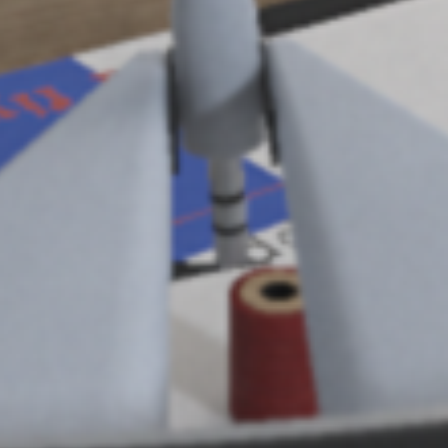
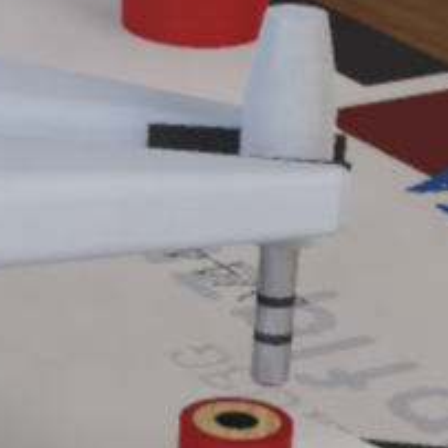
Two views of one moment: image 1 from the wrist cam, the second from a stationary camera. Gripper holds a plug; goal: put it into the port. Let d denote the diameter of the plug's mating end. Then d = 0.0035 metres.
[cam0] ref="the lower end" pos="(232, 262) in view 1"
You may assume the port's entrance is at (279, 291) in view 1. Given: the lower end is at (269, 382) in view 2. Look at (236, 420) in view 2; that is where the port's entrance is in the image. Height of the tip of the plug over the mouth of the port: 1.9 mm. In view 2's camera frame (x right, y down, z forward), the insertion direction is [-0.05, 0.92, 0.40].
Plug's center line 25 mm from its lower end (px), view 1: (214, 36)
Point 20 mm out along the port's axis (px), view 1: (281, 112)
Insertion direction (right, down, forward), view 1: [0.03, 0.95, 0.31]
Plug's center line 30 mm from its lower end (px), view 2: (293, 60)
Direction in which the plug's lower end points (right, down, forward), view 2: [-0.05, 0.94, 0.34]
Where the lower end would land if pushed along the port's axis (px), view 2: (268, 401)
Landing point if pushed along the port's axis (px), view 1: (232, 278)
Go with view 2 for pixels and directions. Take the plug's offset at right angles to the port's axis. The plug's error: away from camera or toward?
Away from the camera.
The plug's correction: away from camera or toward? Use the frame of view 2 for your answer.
Toward the camera.
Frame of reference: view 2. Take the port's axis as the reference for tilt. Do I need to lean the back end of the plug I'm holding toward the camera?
Yes.
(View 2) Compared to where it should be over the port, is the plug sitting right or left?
right
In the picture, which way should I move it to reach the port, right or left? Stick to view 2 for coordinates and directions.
left
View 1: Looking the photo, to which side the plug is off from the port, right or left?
Left
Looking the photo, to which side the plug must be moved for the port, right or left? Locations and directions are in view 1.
Right
